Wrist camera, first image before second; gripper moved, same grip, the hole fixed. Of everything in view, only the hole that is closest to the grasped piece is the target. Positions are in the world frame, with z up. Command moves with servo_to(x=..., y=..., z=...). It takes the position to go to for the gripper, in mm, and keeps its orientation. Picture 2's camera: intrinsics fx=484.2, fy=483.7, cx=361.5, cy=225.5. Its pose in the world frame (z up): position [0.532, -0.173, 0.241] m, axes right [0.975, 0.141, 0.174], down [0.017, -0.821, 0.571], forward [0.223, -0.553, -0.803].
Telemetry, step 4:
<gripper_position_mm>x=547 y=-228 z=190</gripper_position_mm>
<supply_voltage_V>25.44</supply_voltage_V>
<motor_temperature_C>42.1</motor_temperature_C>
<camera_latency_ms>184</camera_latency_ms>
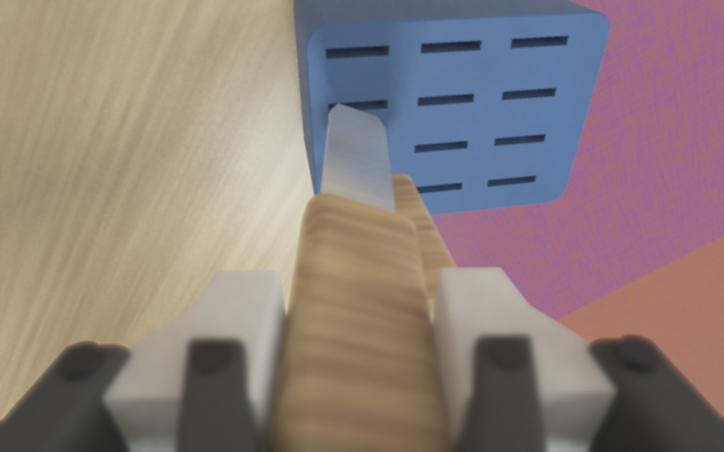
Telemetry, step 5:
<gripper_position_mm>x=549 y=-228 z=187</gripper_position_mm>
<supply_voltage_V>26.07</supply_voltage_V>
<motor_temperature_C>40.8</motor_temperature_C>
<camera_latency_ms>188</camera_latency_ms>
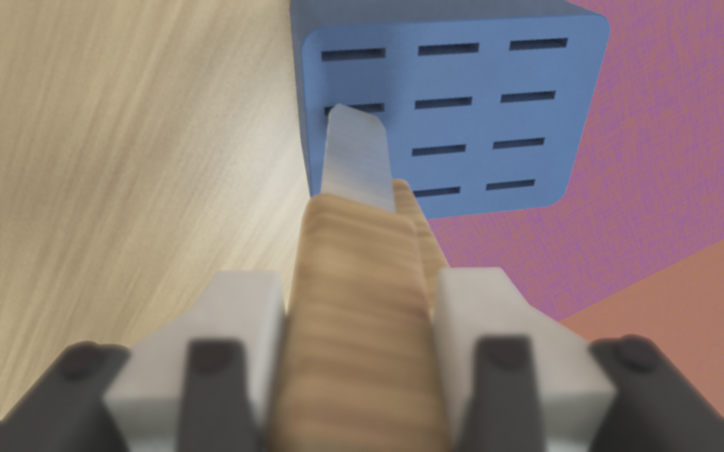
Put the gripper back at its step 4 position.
servo_to(x=547, y=-228, z=190)

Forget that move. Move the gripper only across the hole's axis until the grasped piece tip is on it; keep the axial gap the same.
servo_to(x=548, y=-228, z=187)
